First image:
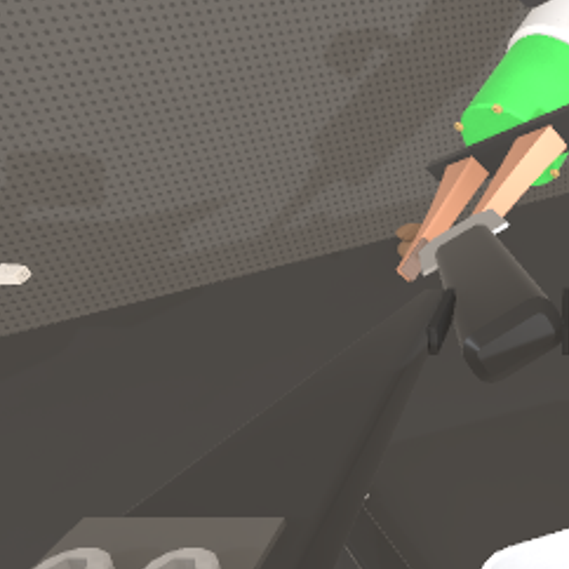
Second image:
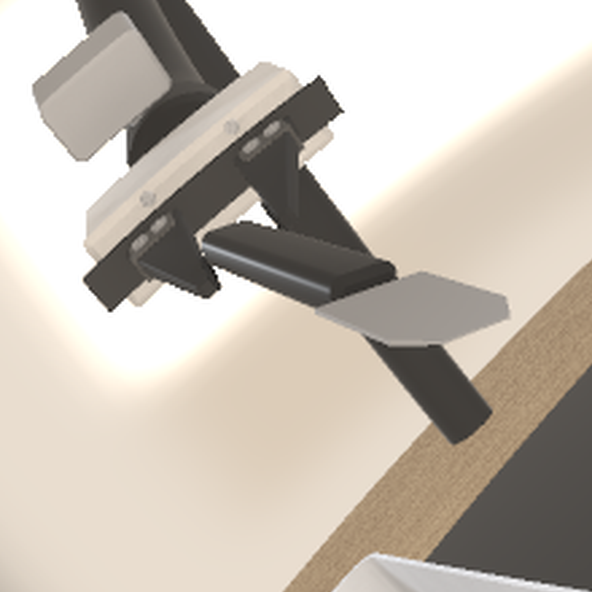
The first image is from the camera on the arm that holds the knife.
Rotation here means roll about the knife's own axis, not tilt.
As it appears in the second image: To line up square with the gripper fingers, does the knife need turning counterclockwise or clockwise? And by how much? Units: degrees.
29° counterclockwise

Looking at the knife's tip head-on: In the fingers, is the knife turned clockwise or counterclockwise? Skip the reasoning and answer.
Clockwise

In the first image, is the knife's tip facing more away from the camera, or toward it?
Away

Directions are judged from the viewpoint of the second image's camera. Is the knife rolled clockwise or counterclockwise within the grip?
Clockwise

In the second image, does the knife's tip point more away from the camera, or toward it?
Toward

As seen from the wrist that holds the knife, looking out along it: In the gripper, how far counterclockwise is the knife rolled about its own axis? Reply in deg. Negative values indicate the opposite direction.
29
